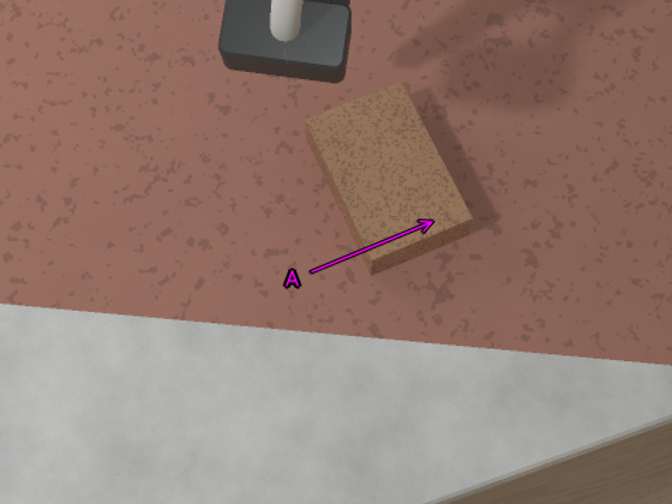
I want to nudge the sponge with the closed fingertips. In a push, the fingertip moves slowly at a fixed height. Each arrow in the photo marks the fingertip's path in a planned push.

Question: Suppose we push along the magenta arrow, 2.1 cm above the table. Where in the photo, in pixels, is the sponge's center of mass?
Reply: [386, 177]

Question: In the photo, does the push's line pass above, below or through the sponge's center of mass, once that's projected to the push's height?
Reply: Below it

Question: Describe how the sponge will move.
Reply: It slides, and turns counterclockwise by about 35° (seen from above).
